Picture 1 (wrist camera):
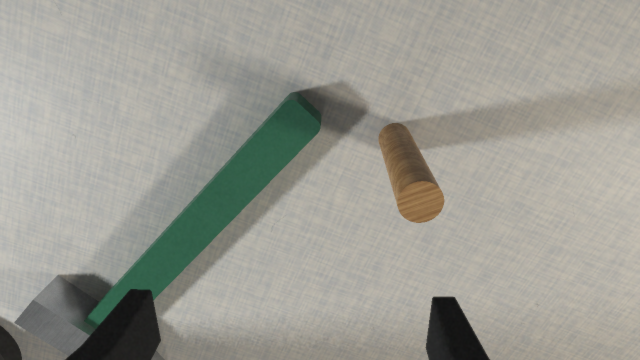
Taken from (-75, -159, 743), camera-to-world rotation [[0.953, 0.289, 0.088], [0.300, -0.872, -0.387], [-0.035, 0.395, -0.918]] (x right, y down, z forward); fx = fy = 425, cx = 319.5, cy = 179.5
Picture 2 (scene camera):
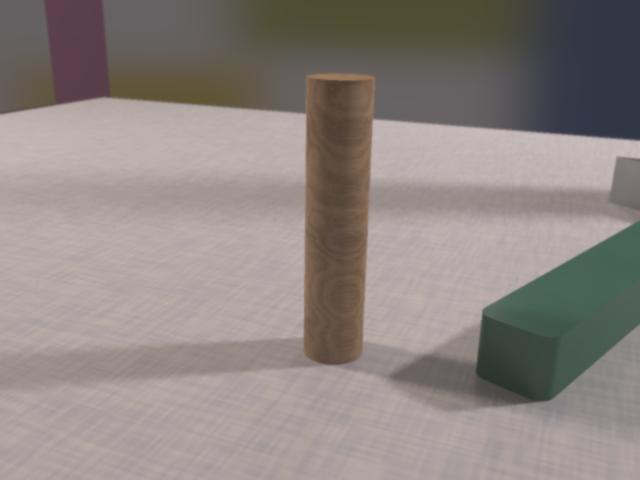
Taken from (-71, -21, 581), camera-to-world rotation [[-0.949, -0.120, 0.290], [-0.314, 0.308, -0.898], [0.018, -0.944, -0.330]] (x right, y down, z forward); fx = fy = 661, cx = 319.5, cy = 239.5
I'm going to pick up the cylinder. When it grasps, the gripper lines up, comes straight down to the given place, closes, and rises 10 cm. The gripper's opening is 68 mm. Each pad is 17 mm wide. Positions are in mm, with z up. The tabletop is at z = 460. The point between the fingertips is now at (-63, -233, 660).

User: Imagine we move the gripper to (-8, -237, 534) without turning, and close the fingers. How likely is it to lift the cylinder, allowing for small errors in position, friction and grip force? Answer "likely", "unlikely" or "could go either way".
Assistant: likely

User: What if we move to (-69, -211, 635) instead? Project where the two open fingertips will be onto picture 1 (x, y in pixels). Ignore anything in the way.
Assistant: (179, 192) and (420, 195)

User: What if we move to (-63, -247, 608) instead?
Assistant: (204, 248) and (385, 251)

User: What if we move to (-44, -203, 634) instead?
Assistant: (271, 190) and (514, 194)

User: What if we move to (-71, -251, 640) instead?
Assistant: (147, 308) and (367, 314)
